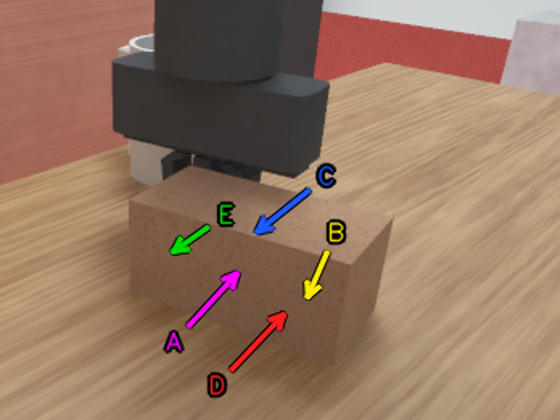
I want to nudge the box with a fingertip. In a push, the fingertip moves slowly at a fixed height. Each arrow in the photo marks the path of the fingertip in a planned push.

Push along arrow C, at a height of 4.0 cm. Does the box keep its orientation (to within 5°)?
Yes.
